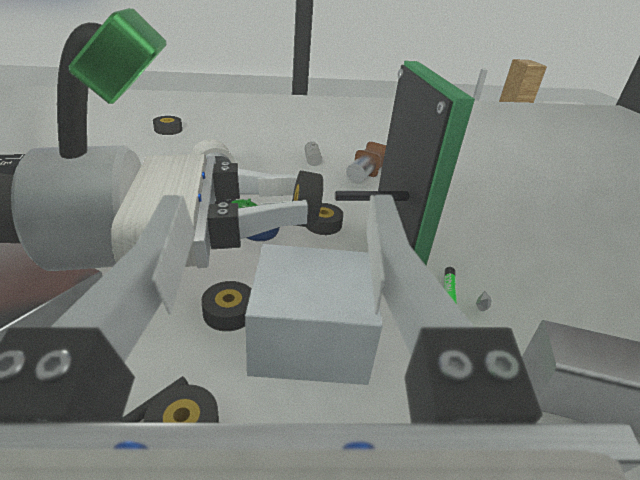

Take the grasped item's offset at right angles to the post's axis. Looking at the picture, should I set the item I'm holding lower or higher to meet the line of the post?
higher

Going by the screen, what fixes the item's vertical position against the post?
Bring it higher

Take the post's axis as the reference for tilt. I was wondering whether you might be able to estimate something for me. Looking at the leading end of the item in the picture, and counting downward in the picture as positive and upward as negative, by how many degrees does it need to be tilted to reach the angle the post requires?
-10°

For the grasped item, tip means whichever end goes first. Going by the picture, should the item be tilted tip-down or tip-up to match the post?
tip-up

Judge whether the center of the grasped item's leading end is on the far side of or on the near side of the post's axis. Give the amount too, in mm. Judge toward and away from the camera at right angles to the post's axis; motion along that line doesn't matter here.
Hard to tell from this view: probably between 22.0 mm to the near side and 7.0 mm to the near side. I'd look again from closer, or from another side.

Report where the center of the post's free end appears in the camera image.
[335, 195]

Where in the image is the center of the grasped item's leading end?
[316, 201]

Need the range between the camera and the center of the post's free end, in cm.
29.4 cm

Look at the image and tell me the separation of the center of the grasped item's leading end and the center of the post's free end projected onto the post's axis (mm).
14.7 mm

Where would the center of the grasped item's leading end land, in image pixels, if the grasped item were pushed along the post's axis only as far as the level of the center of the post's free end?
[338, 201]
